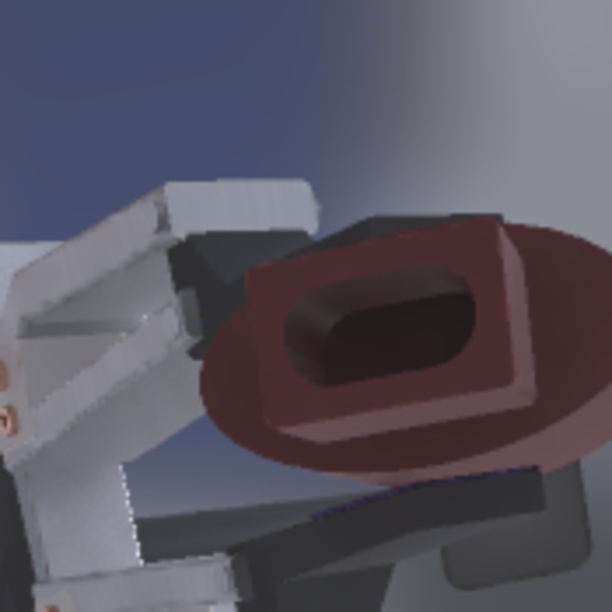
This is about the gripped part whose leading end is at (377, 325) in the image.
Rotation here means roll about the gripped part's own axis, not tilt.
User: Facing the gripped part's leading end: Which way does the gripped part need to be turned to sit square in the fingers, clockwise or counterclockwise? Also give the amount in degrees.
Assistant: Counterclockwise, 3°
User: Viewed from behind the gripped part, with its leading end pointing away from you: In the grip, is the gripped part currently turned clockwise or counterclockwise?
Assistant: Counterclockwise
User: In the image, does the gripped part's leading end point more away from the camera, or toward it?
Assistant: Toward
